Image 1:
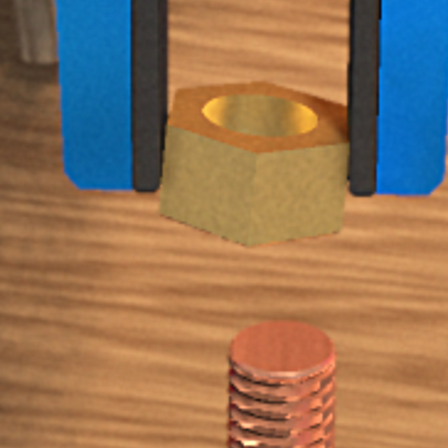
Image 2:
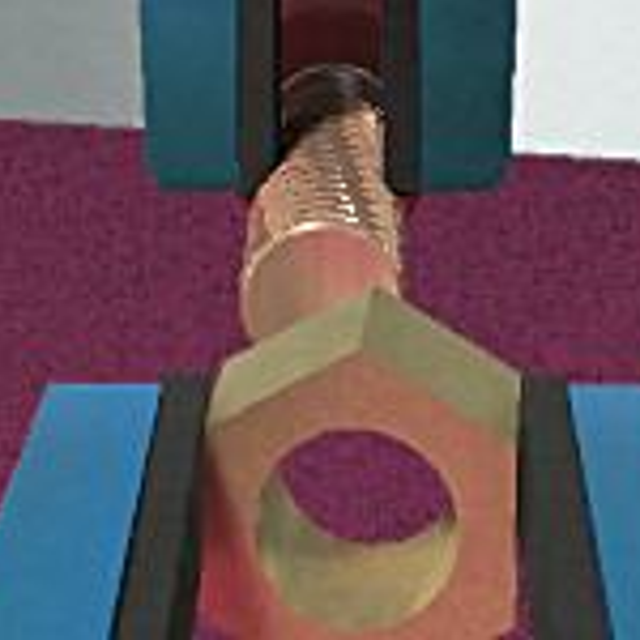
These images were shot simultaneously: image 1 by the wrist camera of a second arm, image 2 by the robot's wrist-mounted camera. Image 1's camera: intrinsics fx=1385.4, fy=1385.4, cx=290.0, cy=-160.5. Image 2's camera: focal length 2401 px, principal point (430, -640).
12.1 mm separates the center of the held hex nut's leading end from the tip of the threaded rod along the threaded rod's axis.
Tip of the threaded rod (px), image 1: (282, 345)
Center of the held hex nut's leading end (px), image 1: (251, 203)
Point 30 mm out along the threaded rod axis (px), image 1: (286, 21)
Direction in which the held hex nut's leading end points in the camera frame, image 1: [-0.10, 0.98, 0.16]
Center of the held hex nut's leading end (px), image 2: (371, 450)
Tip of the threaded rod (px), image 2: (322, 303)
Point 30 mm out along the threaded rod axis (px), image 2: (306, 574)
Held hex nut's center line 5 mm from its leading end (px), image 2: (362, 495)
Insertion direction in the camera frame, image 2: [-0.02, -0.03, 1.00]
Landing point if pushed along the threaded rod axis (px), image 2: (372, 351)
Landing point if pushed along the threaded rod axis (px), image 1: (250, 329)

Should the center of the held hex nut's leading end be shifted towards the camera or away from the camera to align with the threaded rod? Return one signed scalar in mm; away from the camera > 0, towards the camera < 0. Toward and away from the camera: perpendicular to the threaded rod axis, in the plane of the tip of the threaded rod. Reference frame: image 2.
-2.8

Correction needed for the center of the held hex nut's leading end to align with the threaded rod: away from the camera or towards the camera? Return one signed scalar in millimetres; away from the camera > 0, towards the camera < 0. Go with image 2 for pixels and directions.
-2.8

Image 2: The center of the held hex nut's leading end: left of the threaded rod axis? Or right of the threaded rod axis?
Right

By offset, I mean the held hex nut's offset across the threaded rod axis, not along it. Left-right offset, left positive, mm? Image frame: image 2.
-3.0 mm

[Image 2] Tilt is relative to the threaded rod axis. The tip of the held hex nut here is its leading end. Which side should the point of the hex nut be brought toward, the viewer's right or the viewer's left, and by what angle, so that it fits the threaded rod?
The viewer's left, 5°

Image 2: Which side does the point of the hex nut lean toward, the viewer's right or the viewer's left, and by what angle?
The viewer's right, 5°

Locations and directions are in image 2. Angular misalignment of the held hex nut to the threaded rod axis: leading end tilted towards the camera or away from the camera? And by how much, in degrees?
0 degrees

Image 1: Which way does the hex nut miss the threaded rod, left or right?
left

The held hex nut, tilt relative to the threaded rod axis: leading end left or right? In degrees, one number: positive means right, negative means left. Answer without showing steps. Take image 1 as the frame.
-5
